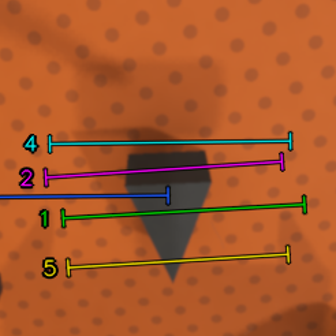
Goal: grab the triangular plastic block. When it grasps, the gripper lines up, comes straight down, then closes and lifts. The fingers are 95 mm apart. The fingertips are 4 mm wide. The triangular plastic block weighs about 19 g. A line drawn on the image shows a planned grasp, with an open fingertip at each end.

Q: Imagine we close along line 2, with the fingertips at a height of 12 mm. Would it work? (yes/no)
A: yes
